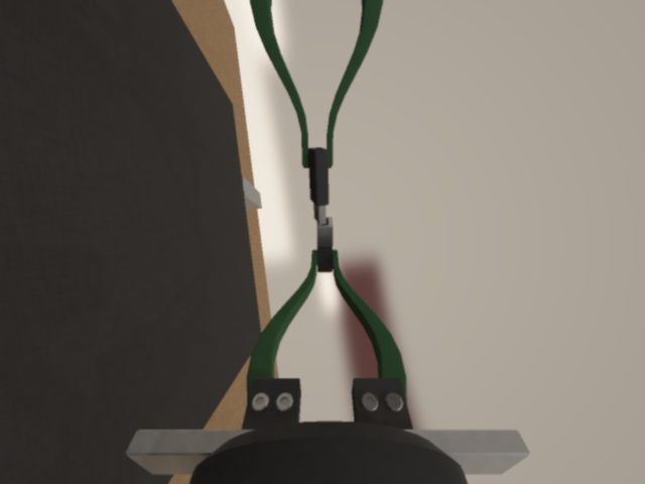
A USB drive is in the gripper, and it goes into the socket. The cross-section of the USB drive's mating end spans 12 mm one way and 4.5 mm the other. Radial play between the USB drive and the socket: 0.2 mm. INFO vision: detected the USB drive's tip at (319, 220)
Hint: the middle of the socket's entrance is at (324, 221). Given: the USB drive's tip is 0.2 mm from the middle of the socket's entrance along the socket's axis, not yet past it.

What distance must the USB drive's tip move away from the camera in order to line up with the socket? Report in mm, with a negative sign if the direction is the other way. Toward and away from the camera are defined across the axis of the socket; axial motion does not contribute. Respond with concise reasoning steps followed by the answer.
Tip at (319, 220), socket at (324, 221)
Gap along the axis ≈ 0.2 mm
Pushed straight in, it lands at (319, 221)
Its miss has a component of 0.3 px further from the camera
Scale that way ≈ 0.6 px/mm
Offset = 0.3 / 0.6 = 0.5 mm
So: -0.5

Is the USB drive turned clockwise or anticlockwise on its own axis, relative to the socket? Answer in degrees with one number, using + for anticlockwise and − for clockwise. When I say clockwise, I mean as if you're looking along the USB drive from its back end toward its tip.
17

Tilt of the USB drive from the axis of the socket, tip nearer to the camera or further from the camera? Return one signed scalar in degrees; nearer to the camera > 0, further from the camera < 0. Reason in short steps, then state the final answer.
If it were straight, the USB drive would be seen about 68° from end-on
It's seen about 68° from end-on
Its back end leans 68 - 68 = 0°
So: 0

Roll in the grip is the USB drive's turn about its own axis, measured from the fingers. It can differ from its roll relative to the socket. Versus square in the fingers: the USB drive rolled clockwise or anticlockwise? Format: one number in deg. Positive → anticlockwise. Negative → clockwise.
17

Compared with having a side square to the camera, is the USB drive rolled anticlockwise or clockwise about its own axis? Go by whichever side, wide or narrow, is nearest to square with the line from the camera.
Anticlockwise
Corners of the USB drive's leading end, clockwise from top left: (313, 218), (320, 217), (326, 223), (319, 224)
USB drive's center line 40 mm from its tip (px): (317, 152)
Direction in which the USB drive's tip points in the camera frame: [0.02, 0.89, 0.45]
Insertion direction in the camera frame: [0.00, 0.89, 0.45]
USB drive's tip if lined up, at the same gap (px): (324, 221)
